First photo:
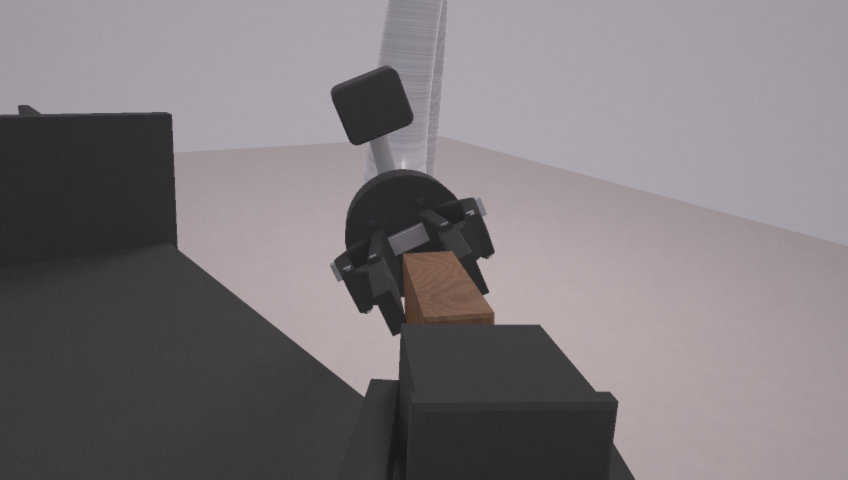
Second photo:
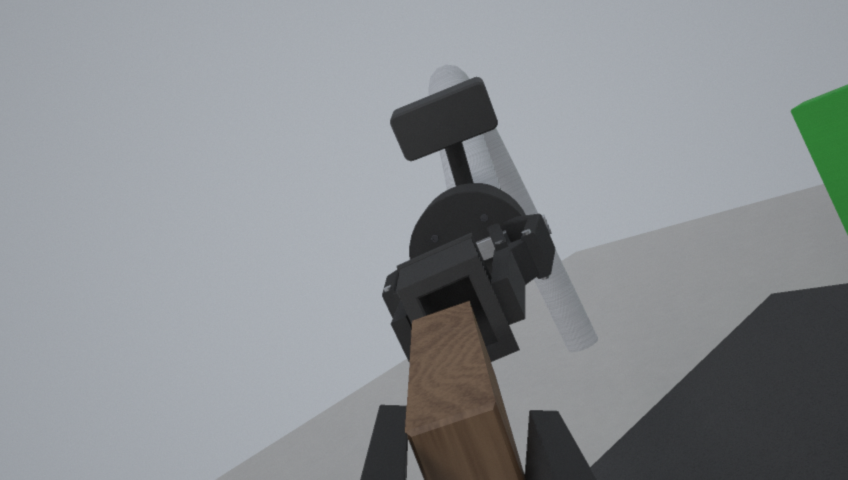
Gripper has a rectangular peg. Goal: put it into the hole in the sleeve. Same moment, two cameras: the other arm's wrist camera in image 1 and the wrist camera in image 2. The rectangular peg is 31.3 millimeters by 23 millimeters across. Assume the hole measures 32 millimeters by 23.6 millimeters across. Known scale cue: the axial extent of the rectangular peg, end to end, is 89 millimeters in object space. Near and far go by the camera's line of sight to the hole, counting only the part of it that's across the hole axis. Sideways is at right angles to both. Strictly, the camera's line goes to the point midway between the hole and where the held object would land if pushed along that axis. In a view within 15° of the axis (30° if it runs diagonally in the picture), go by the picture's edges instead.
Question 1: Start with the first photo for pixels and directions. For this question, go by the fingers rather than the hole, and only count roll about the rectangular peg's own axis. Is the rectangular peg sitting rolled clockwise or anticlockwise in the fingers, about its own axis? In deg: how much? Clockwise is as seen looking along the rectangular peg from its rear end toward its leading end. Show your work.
Across its leading end, its midline runs from (429, 364) to (491, 359)
Square in the fingers, that would run from (432, 374) to (489, 348)
So it's rolled about 22° anticlockwise
Answer: 22 degrees anticlockwise
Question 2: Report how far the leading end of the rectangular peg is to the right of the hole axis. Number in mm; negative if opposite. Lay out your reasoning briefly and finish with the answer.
Leading end at (460, 361), hole at (465, 402)
Gap along the axis ≈ 27.9 mm
Pushed straight in, it lands at (478, 402)
Its miss has a component of 11.4 px to the right
Scale that way ≈ 3.57 px/mm
Offset = 11.4 / 3.57 = 3.2 mm
Answer: 3.2
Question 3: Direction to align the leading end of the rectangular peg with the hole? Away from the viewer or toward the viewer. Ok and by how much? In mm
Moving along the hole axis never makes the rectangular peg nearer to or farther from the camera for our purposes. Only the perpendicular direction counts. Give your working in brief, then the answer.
The first photo: leading end at (460, 361), hole at (465, 402)
The second photo: leading end at (454, 346), hole at (458, 320)
Let g be the gap along the axis, d the offset away from the first photo's camera, and s the offset to the right in the first photo
s ≈ 3.2 mm
In the first photo it looks 12.5 mm out along the axis: 0.5 g - 0.87 d + 0.02 s = 12.5
In the second photo it looks 9.5 mm out along the axis: 0.31 g + 0.94 d - 0.15 s = 9.5
Solving: g = 27.5 mm, d = 1.5 mm
Answer: 1.5 mm toward
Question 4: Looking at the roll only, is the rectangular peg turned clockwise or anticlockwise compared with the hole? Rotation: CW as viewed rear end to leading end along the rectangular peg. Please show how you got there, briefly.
Across its leading end, its midline runs from (429, 364) to (491, 359)
Matched to the hole, that would run from (429, 361) to (491, 361)
So it's rolled about 5° clockwise
Answer: clockwise
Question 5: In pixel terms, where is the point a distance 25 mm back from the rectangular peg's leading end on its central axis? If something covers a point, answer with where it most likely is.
(449, 333)
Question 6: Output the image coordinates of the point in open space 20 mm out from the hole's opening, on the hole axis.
(454, 371)
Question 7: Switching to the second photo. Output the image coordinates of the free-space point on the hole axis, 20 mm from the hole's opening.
(461, 335)
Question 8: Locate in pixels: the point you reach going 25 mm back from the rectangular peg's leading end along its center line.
(457, 372)
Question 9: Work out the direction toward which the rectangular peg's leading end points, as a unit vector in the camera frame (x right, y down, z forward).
[0.00, -0.18, 0.98]
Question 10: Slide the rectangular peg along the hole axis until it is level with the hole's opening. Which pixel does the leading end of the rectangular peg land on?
(451, 324)
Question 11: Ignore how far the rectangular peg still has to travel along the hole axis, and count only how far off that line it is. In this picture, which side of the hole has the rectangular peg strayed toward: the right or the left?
It has strayed toward the left.
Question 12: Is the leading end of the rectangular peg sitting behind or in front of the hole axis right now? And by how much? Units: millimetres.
1.2 mm behind
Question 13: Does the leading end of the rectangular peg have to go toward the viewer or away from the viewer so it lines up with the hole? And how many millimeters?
1.2 mm toward
